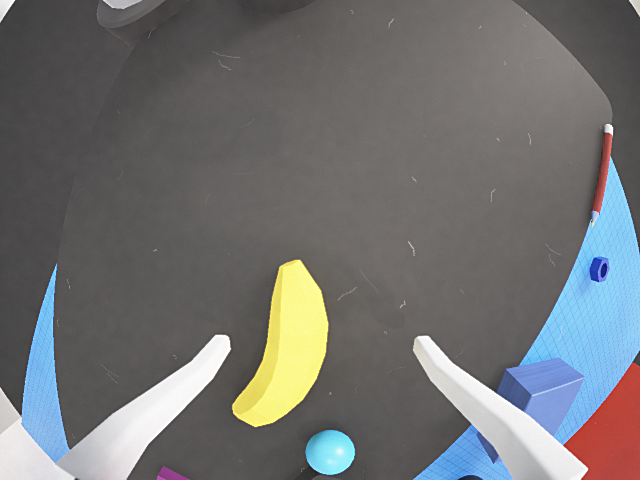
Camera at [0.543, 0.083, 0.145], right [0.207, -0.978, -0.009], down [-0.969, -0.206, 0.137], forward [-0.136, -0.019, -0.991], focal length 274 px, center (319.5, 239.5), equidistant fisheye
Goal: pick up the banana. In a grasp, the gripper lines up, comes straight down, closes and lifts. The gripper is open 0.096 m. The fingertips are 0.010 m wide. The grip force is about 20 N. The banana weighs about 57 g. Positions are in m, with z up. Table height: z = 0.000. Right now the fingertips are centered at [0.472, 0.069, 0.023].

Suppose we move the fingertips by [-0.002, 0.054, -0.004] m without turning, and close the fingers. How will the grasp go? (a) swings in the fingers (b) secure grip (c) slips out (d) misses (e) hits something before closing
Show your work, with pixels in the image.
Open fingertips: [148, 317] and [312, 330]
Their height above the table: 0.019 m
Way in: a finger hits the banana at [311, 338].
Answer: e
